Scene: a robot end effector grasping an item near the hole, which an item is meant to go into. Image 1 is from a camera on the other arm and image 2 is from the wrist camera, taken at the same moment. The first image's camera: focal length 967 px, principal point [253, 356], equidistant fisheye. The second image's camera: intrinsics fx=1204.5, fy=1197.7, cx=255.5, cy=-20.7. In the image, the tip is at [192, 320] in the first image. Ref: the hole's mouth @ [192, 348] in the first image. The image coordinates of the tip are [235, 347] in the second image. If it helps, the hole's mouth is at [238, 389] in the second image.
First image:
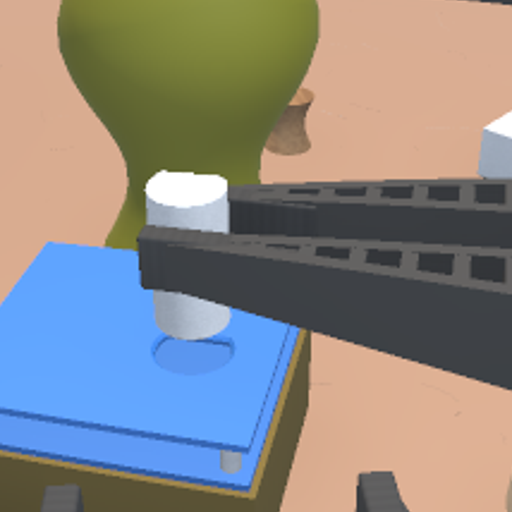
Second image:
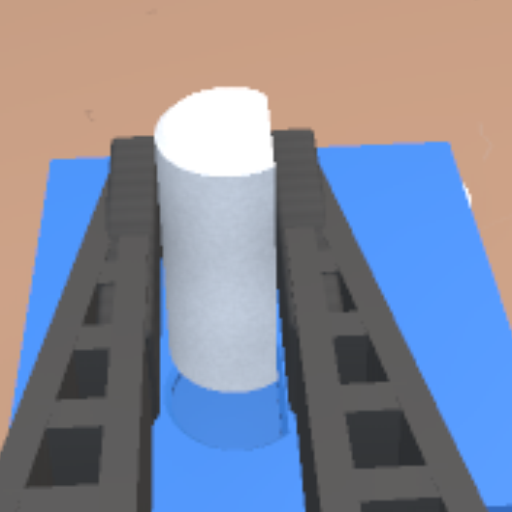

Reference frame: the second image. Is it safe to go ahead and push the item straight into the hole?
Yes. It's lined up and straight, so push it straight in.
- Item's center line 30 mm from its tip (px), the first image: [187, 211]
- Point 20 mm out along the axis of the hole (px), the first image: [189, 280]
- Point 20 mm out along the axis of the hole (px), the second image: [234, 282]
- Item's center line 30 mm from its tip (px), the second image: [229, 172]
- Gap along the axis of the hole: 8.6 mm
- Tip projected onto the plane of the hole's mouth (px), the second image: [237, 392]
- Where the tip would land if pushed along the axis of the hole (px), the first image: [194, 349]
